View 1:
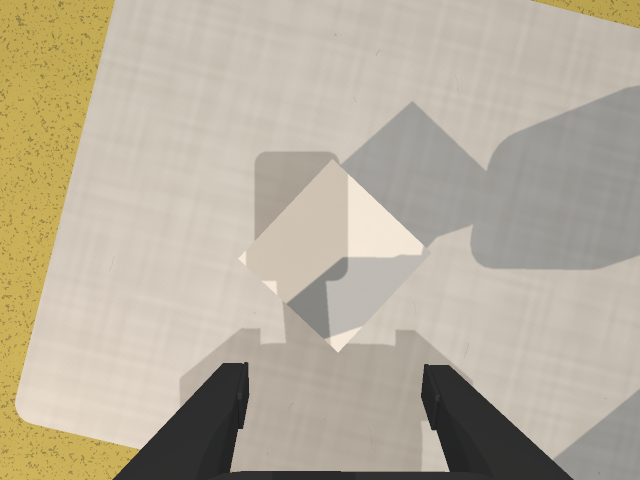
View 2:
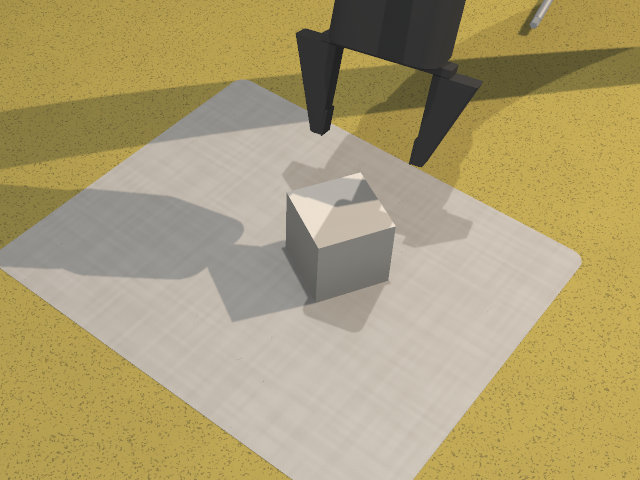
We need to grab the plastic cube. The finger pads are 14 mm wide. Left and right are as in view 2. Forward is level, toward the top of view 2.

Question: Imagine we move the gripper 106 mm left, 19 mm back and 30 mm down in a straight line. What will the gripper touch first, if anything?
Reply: The plastic cube
